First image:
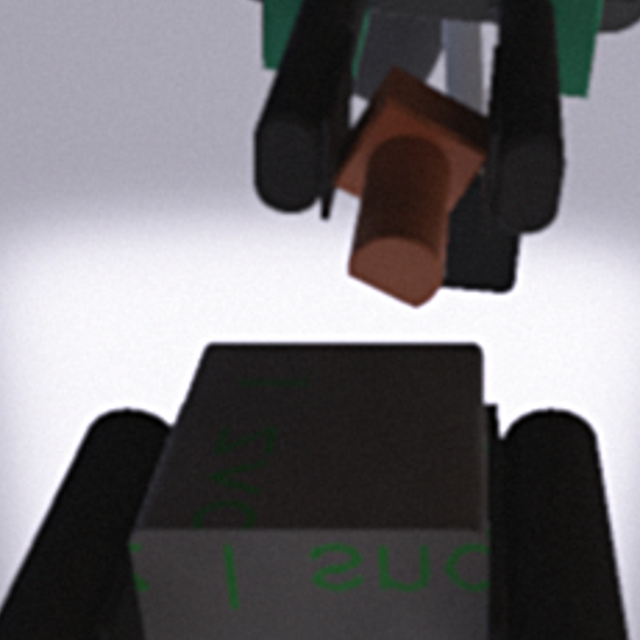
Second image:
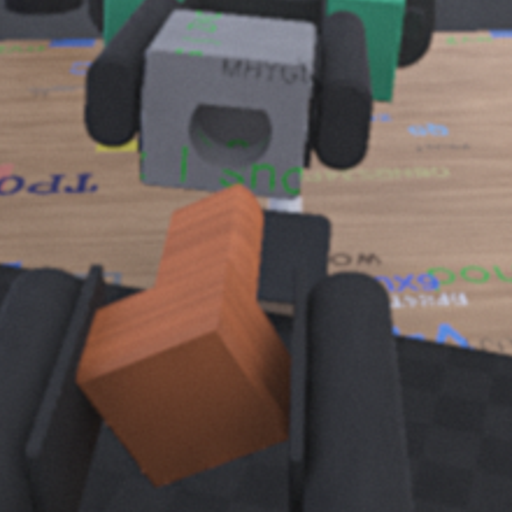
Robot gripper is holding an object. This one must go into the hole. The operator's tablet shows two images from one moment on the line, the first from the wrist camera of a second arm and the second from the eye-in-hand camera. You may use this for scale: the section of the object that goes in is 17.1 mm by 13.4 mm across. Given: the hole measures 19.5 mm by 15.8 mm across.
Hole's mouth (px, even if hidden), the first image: [359, 434]
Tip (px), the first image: [394, 276]
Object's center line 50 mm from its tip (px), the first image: [414, 132]
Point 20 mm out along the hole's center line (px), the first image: [370, 354]
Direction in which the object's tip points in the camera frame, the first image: [-0.03, 0.55, -0.84]
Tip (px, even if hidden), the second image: [217, 215]
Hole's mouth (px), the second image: [230, 131]
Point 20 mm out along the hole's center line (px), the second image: [220, 164]
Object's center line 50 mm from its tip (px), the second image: [185, 410]
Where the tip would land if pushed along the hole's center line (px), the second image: [239, 132]
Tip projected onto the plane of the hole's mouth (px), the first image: [375, 433]
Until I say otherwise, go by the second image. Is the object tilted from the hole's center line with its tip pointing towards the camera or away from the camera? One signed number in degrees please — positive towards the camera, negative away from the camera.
+7
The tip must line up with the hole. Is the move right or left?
Left
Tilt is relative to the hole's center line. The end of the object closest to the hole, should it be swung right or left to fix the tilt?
It should be swung right.
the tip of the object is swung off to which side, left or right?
left
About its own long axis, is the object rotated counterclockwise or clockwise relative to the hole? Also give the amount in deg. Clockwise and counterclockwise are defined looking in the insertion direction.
Counterclockwise, 32°
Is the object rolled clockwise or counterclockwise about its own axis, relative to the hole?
Counterclockwise
